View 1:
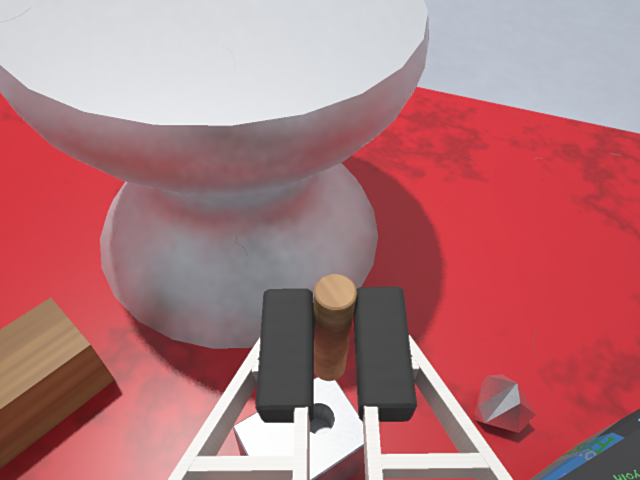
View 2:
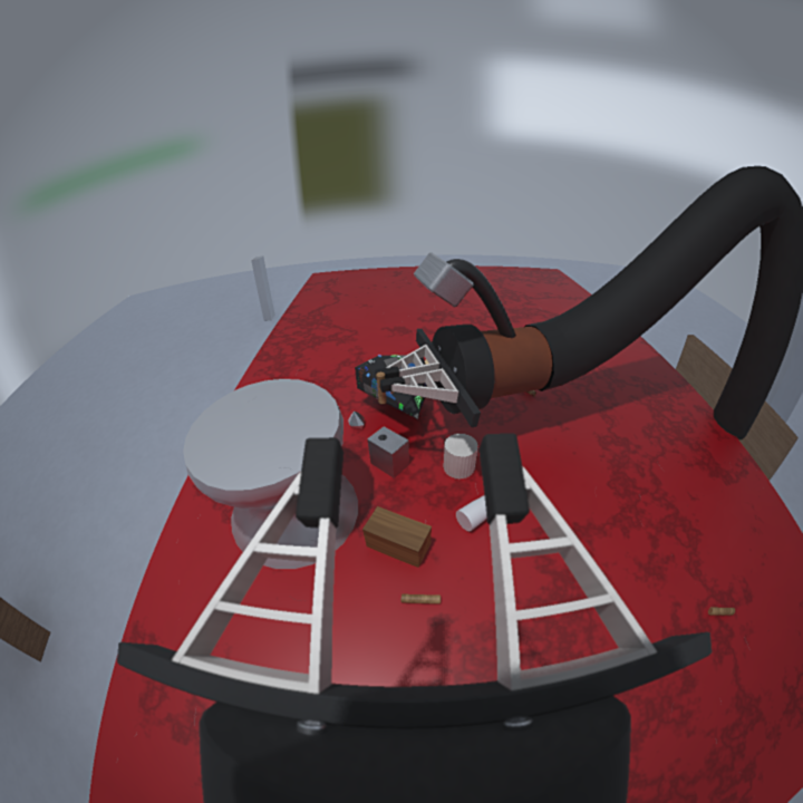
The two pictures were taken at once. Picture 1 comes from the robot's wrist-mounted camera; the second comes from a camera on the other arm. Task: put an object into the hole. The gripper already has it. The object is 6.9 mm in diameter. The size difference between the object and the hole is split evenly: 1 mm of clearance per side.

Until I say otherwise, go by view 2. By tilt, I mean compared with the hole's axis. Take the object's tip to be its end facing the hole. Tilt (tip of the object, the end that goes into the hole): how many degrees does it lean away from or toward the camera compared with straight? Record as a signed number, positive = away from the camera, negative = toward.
2°
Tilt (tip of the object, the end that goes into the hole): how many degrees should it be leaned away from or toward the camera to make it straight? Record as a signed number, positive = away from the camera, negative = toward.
-2°
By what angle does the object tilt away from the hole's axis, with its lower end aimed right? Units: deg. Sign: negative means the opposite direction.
0
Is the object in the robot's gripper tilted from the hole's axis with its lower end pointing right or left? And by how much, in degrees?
0 deg
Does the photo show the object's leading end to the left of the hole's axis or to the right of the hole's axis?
Right
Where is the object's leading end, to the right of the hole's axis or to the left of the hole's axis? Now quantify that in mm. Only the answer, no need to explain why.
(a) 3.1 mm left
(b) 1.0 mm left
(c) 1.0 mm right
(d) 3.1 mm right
d
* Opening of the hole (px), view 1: (319, 418)
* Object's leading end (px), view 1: (328, 366)
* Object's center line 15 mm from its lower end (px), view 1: (331, 331)
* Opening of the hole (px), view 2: (382, 437)
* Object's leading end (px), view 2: (382, 401)
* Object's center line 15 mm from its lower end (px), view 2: (381, 387)
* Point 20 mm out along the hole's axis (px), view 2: (381, 421)
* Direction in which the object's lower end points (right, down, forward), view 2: [0.03, 0.78, 0.62]
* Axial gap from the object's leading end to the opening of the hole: 42.0 mm
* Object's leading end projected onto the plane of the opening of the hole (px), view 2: (385, 436)
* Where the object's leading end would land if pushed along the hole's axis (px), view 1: (318, 429)
